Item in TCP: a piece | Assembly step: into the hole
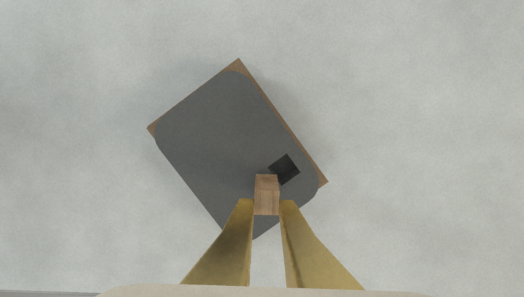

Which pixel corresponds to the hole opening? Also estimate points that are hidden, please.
[284, 169]
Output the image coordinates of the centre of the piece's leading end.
[265, 184]
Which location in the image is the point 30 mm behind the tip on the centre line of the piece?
[266, 202]
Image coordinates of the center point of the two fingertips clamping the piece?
[266, 203]
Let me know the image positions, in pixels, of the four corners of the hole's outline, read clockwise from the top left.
[267, 167], [286, 153], [300, 172], [281, 186]
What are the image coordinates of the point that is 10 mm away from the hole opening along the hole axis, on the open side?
[285, 174]
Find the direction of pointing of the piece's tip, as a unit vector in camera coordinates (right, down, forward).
[0.00, -0.15, 0.99]
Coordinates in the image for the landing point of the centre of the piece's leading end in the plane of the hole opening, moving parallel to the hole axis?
[265, 183]
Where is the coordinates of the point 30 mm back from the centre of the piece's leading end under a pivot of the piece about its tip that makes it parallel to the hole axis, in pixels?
[266, 202]
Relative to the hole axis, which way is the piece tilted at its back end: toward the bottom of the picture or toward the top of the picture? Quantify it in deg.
0°
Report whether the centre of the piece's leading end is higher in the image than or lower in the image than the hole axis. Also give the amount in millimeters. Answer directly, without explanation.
lower, 7 mm
